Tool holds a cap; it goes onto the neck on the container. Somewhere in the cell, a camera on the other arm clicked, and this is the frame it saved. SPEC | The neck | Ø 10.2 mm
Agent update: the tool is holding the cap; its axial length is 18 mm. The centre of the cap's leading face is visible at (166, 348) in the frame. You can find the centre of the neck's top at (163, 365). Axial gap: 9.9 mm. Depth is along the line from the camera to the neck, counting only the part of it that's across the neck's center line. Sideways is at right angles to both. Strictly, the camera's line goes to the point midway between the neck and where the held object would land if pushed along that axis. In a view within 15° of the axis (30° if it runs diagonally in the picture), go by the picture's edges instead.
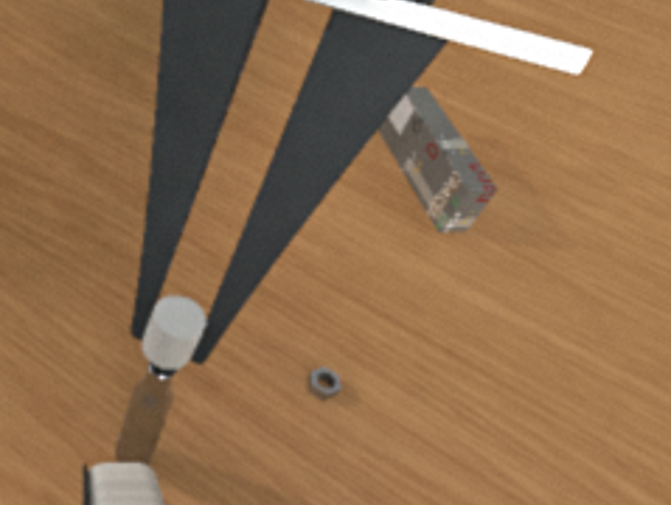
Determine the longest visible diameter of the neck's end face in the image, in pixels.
30 px
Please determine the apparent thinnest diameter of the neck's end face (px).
24 px
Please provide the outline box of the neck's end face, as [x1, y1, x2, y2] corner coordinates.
[148, 353, 177, 378]
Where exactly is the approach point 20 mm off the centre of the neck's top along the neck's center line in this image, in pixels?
(174, 334)
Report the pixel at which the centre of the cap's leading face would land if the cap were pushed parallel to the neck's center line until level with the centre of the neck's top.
(161, 363)
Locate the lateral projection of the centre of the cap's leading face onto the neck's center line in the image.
(168, 350)
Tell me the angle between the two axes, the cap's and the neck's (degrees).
3°
